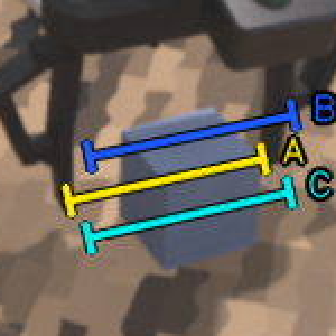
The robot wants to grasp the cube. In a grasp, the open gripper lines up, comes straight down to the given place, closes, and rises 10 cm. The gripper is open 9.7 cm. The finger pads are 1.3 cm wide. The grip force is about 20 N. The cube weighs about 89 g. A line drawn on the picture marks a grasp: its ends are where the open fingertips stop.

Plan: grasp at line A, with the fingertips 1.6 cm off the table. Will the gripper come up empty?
No.
